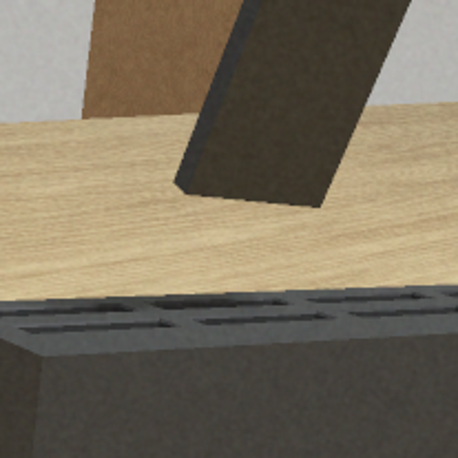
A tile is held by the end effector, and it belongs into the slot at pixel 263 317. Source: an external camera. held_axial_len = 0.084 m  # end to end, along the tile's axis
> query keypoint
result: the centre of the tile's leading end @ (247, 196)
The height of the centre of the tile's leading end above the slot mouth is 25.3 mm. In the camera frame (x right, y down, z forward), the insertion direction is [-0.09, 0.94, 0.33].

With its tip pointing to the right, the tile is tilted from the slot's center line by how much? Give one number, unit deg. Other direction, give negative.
-14
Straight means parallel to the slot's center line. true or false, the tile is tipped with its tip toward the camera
false
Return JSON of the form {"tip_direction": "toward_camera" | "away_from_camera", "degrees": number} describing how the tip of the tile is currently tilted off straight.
{"tip_direction": "away_from_camera", "degrees": 11}
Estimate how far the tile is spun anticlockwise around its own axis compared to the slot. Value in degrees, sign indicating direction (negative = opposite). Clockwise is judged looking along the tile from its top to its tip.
-4
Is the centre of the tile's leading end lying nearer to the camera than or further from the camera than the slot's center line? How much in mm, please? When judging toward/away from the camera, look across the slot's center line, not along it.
Hard to tell from this view: somewhere between 8.0 mm nearer and 3.0 mm further. A closer look or another angle would help.
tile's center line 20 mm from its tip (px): (285, 105)
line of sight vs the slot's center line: 79°
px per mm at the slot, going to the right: 4.8
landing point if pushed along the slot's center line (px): (230, 317)
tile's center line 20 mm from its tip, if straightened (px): (262, 96)
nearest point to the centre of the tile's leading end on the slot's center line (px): (281, 197)
